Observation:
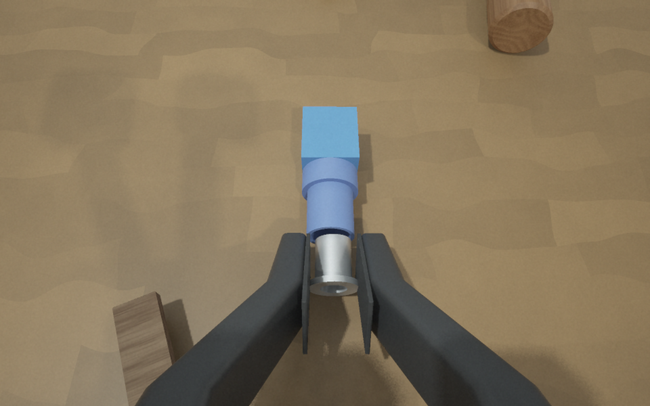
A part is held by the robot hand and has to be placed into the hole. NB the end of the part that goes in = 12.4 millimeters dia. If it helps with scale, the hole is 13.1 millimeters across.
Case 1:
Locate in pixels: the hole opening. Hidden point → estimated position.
(330, 237)

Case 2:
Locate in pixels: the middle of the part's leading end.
(333, 241)

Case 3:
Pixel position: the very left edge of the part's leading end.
(315, 241)

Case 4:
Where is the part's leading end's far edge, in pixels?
(333, 248)

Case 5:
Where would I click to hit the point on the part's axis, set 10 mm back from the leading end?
(333, 268)

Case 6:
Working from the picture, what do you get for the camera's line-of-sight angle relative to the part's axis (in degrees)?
67

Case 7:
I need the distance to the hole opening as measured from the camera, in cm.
13.6 cm

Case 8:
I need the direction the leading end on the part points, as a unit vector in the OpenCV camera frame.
[0.00, -0.87, 0.48]

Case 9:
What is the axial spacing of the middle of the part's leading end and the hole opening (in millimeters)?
1

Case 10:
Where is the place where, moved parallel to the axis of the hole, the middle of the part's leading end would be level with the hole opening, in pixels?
(333, 238)

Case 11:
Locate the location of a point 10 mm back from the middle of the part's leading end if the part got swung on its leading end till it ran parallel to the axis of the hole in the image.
(333, 268)
